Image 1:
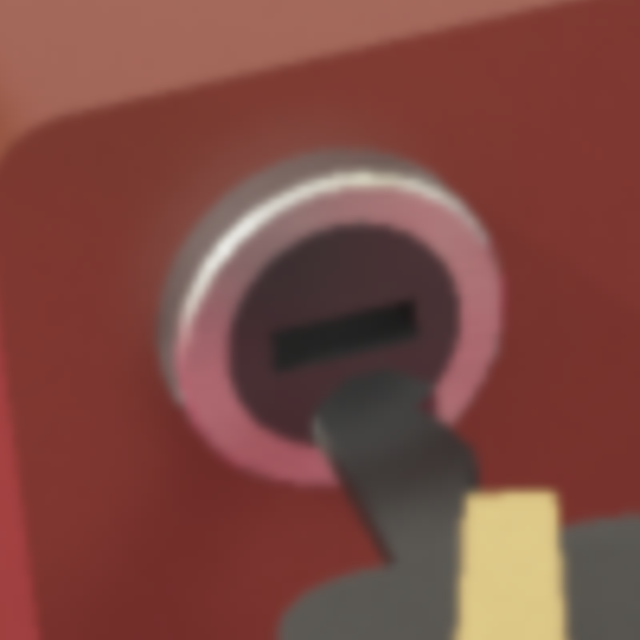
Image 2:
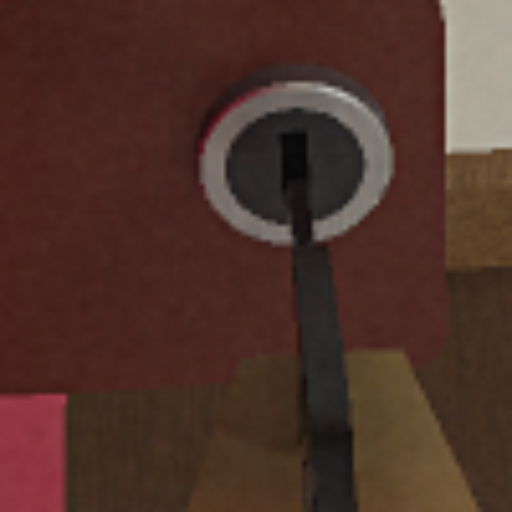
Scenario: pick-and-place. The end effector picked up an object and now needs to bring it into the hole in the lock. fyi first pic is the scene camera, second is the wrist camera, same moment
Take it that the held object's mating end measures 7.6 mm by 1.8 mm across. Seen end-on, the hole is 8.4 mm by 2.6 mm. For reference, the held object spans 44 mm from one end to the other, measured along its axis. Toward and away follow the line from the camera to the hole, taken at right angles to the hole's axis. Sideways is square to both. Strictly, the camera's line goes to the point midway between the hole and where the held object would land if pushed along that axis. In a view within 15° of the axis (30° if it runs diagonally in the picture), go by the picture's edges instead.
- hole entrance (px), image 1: (344, 335)
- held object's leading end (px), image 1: (368, 387)
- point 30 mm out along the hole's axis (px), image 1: (548, 600)
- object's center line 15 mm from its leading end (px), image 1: (446, 518)
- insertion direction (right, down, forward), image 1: [-0.32, -0.43, 0.84]
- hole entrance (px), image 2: (295, 167)
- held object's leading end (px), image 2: (297, 199)
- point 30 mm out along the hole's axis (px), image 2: (312, 390)
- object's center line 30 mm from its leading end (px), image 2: (323, 414)
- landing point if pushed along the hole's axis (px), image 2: (294, 161)
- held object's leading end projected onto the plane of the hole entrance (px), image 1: (331, 339)
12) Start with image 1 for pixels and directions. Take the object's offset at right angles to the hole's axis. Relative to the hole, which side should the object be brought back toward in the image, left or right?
Right
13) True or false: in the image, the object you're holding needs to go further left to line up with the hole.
False
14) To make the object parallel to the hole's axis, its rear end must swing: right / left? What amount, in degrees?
right, 3 degrees
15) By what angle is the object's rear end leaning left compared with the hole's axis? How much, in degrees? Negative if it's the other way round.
3
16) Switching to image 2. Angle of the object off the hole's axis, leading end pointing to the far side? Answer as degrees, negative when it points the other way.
4
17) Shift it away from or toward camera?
Away
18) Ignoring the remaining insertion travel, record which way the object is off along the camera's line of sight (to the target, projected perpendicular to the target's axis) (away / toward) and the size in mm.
Toward, 0.7 mm
